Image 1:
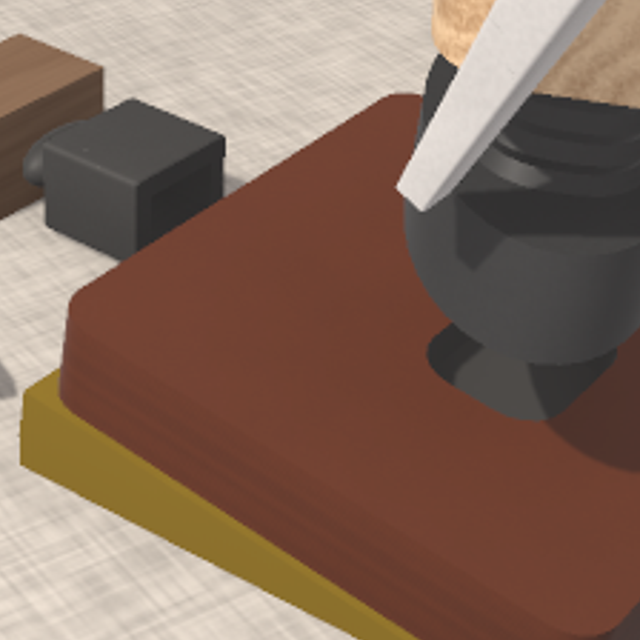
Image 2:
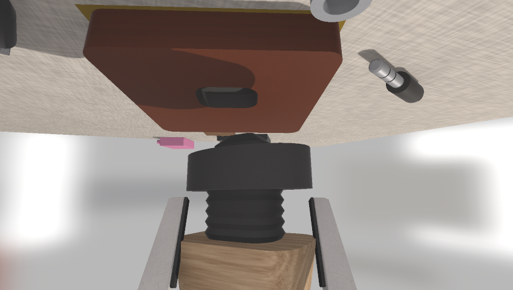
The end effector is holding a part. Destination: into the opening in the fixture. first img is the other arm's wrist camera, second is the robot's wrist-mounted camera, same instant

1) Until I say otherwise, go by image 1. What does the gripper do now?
Tilt the part's rear end 3.0° right, pivoting on its tip. Turn it 30.9° clockwise, as seen from its rear end. Move the part 3 mm right and 7 mm away from the camera. Then slide it straight in.

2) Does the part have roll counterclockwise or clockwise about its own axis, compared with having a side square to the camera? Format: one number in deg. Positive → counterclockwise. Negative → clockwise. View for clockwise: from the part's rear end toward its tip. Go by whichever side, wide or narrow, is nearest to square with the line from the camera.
7.7

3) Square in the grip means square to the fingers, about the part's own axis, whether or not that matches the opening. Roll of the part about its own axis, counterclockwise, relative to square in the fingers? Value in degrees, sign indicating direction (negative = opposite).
30.9
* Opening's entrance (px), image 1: [523, 351]
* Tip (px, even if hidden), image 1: [522, 271]
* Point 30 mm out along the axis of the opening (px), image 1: [578, 175]
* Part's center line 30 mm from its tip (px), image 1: [568, 73]
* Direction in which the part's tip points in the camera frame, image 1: [-0.12, 0.79, 0.60]
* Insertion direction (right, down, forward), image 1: [-0.17, 0.77, 0.61]
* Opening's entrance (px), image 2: [227, 98]
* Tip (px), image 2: [244, 136]
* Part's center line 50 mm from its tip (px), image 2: [244, 257]
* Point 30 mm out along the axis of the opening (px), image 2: [225, 162]
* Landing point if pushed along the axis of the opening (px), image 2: [244, 99]
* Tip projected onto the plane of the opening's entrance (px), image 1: [490, 375]
